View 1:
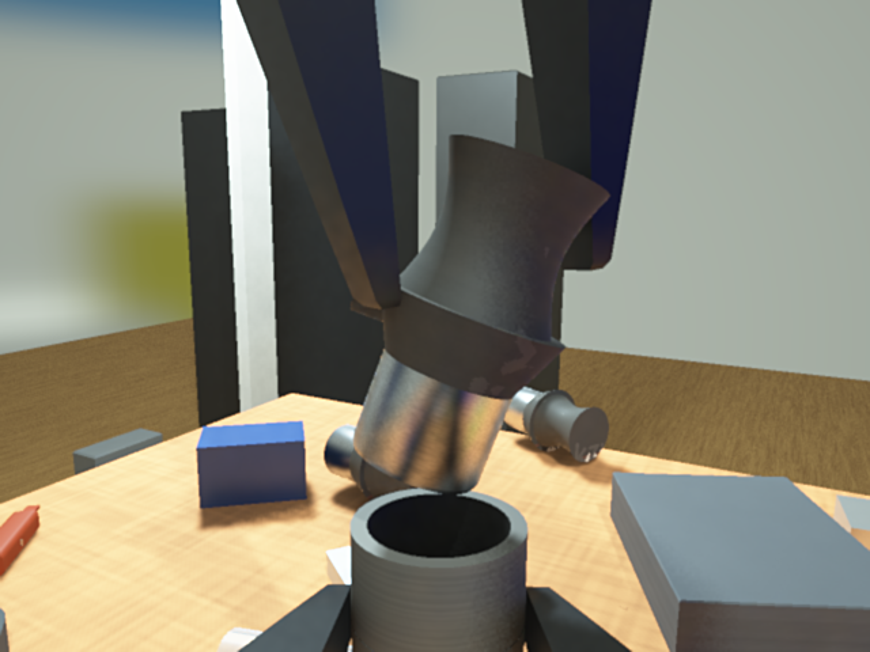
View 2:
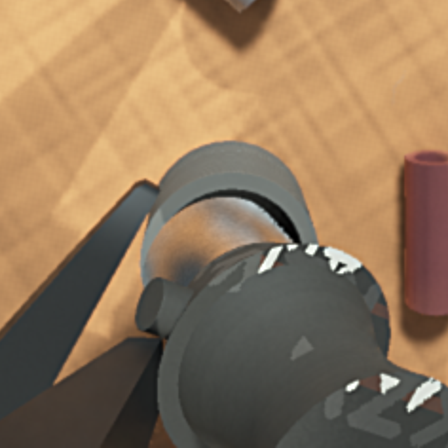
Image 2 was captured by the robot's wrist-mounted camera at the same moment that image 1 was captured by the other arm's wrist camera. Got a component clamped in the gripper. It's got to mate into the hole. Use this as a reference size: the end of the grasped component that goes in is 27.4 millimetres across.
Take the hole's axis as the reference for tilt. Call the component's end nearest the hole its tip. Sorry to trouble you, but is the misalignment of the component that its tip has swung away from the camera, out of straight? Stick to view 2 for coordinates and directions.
No
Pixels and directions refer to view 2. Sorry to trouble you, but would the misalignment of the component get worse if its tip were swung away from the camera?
No
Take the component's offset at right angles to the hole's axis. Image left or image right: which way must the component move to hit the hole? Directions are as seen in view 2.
Image right
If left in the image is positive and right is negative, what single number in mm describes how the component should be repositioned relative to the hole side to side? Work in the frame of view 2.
-3.6 mm
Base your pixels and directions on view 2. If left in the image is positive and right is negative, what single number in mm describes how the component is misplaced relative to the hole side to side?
+3.6 mm
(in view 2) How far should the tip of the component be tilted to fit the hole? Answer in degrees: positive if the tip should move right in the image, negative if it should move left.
+18.2°
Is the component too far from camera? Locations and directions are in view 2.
No
